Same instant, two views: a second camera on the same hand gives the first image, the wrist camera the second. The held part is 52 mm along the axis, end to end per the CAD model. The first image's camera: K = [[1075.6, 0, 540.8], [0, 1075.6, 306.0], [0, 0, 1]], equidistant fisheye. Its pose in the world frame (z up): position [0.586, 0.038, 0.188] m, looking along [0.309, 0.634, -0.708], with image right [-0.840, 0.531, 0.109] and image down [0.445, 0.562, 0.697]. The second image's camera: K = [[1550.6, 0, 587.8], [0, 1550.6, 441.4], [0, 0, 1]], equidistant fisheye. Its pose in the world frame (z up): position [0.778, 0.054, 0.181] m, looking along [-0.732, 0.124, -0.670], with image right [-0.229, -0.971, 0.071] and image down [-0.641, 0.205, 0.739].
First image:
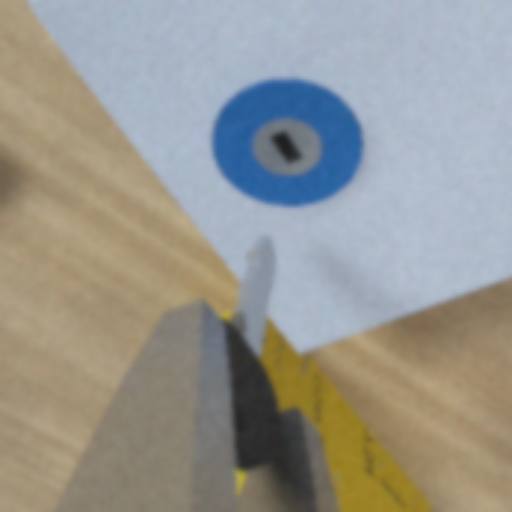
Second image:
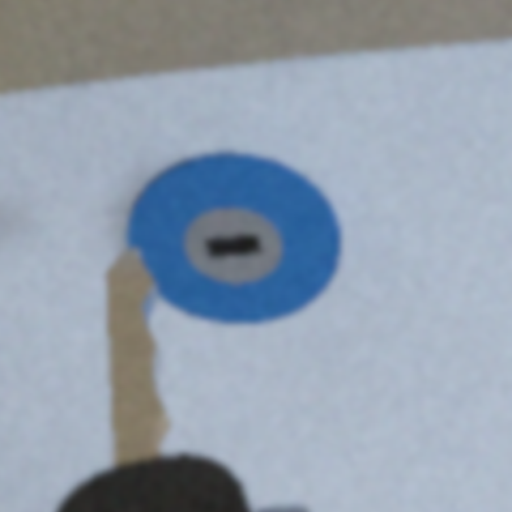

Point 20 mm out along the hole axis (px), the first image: [277, 220]
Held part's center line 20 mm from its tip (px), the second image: [140, 384]
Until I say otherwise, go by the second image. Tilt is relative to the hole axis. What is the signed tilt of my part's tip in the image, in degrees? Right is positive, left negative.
-10°
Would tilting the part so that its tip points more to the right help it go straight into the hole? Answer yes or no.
yes
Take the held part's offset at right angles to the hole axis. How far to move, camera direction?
5.3 mm away from the camera.
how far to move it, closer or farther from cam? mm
farther, 5.3 mm
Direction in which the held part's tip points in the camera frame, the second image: [-0.24, -0.76, 0.61]
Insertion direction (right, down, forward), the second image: [-0.07, -0.74, 0.67]
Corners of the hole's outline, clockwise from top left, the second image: [203, 238], [257, 233], [262, 253], [209, 258]
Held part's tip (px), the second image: [133, 256]
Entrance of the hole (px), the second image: [233, 246]
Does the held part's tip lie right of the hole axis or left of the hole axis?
Left
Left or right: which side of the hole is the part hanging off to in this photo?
left
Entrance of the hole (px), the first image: [286, 147]
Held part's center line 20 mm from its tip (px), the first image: [249, 306]
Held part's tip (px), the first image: [263, 241]
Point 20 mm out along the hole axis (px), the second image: [217, 360]
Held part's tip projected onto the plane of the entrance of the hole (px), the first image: [268, 201]
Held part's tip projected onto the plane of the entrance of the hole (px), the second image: [146, 196]
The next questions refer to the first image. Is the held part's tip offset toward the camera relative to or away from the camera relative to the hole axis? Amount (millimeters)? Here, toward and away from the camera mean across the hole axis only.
Away, 12.6 mm
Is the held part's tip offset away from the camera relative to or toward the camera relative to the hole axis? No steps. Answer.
Away
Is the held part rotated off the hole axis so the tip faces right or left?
Right
